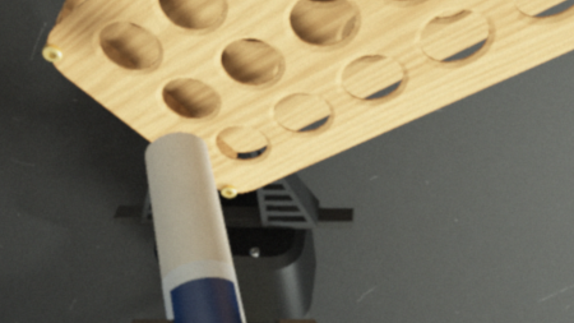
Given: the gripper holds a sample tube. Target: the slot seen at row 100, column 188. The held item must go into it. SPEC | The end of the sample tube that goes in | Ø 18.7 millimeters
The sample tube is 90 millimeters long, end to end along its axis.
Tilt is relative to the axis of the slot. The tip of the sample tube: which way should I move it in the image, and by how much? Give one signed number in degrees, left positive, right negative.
-16.6°
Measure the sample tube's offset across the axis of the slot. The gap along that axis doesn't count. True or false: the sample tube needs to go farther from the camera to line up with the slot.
True
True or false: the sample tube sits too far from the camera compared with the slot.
False
